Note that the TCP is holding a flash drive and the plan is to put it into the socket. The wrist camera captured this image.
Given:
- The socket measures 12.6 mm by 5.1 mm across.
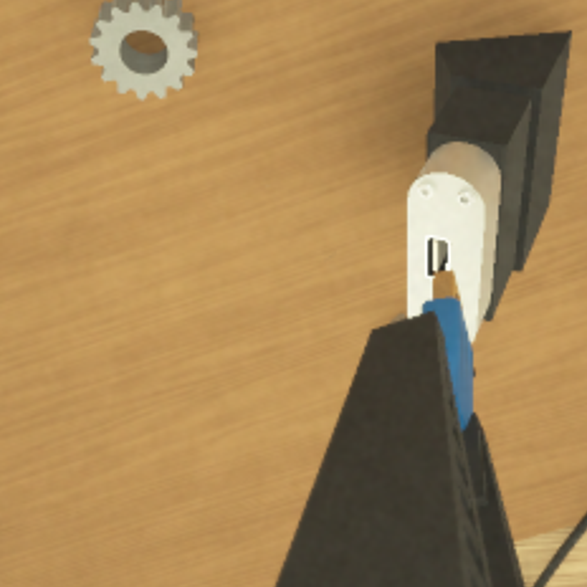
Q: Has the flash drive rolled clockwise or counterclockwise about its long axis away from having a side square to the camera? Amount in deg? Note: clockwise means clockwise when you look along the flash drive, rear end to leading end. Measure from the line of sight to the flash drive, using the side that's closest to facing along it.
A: counterclockwise, 12°
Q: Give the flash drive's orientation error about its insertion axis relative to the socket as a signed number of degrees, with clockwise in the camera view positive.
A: -13°
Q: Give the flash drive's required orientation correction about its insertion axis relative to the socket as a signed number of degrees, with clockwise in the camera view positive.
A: 13°
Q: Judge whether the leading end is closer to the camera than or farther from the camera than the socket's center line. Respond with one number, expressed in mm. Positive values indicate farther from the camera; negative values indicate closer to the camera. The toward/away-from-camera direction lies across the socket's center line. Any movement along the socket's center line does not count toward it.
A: -13.3
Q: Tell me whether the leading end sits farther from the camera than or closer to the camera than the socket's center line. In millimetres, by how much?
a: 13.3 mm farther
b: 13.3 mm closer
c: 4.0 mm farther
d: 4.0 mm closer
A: b
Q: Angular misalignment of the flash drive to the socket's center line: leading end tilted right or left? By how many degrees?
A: left, 16°
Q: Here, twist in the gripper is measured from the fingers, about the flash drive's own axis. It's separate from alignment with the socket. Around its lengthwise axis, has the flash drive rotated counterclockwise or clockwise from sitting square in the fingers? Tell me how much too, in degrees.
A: clockwise, 9°
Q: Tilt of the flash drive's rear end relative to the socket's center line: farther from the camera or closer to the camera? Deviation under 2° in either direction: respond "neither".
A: closer
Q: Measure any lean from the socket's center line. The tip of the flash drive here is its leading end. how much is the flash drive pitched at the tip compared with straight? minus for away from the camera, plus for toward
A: -5°
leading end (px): (448, 290)
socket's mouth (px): (437, 259)
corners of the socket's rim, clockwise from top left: (428, 237), (448, 241), (446, 280), (427, 275)
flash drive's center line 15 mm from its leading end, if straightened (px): (427, 335)
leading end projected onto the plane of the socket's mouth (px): (476, 232)
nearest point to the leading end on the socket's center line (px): (407, 316)
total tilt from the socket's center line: 16°
